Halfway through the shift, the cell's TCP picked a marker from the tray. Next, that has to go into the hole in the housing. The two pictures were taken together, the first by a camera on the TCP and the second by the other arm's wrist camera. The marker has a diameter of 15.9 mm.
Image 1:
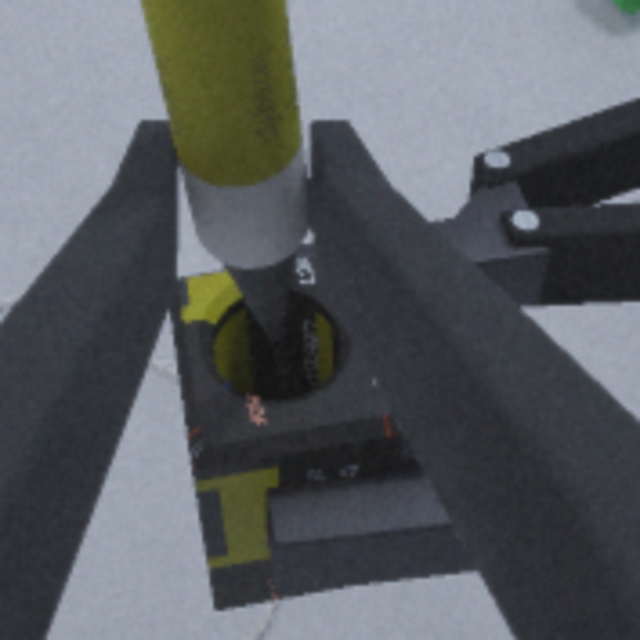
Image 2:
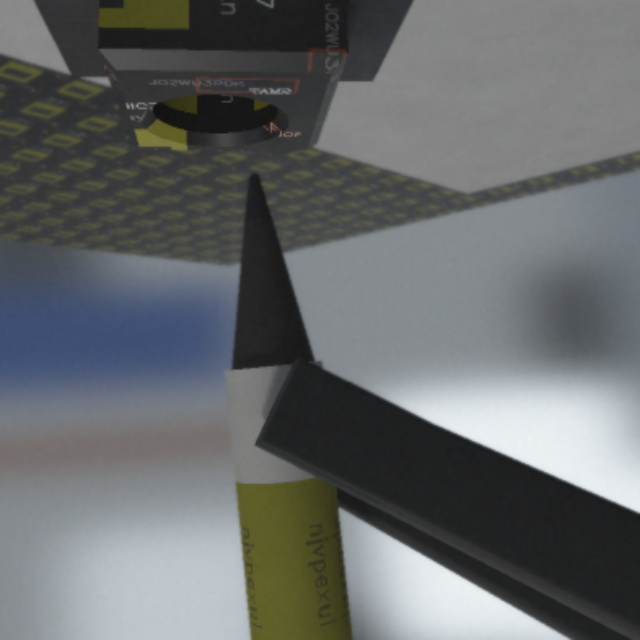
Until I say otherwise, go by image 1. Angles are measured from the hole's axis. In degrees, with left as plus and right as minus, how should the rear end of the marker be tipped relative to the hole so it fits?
-3°
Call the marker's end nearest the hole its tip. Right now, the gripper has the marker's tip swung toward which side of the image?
Right
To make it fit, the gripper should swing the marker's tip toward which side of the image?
Left
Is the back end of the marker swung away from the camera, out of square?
No
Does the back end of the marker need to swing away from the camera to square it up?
Yes
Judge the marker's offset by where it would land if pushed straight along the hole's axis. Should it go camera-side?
No.
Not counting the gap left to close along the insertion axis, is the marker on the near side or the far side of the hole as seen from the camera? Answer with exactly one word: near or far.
near
